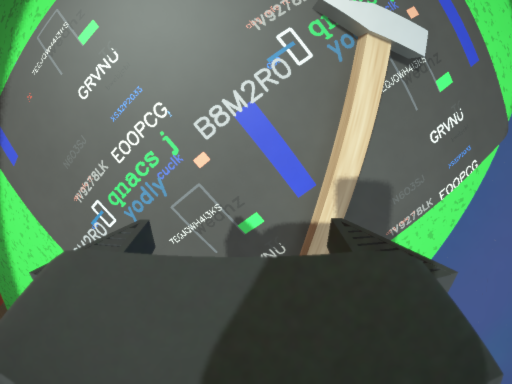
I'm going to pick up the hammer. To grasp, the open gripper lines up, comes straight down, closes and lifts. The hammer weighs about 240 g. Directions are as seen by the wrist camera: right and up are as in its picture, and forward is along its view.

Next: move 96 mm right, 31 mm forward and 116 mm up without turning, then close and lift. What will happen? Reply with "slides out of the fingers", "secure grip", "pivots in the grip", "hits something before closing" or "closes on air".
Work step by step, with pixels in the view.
Open fingertips: (336, 39) and (428, 58)
Their height above the table: 8 mm
Way in: clear.
The fingers overlap it by 12 mm from their tips.
Width at the pads: 48 mm
Once gripped, the pads press on it about 10° from head-on.
Weight: about 240 g
Center of mass: (377, 47), 10 mm horizontally from the middle of where it's gripped
The pads can hold that.
Answer: secure grip

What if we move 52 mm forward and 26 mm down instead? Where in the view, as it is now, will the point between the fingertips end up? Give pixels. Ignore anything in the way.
(244, 261)

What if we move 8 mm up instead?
(238, 216)

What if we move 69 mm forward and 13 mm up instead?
(245, 198)

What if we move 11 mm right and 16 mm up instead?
(265, 197)

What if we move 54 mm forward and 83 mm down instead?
(246, 333)

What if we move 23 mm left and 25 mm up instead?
(183, 174)

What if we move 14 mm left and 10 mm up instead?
(205, 209)

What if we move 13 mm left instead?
(208, 234)
